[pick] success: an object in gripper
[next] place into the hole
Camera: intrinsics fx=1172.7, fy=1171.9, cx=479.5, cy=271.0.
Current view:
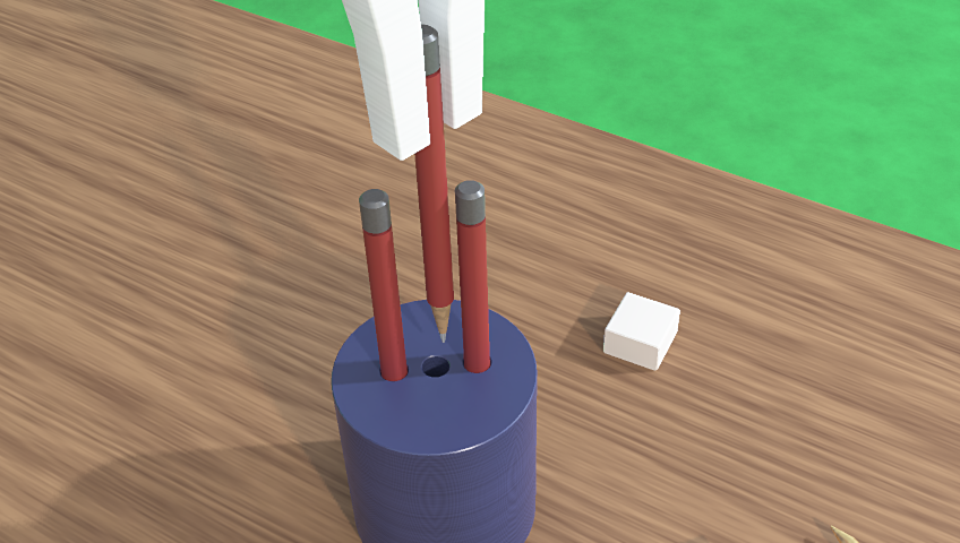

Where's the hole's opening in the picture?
[435, 366]

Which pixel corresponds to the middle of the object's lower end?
[443, 341]

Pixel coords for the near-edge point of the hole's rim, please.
[436, 376]

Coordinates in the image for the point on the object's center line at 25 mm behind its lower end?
[438, 278]

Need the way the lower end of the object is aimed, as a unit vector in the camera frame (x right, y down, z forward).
[0.03, 0.72, 0.70]

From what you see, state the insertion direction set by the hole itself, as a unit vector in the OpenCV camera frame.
[0.03, 0.72, 0.70]

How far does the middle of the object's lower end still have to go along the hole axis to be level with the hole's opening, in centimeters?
0.88 cm

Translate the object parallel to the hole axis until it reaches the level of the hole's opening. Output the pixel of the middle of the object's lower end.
[444, 362]

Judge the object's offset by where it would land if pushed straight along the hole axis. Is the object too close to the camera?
No.

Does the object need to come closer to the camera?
Yes.

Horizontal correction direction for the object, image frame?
left

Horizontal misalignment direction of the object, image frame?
right
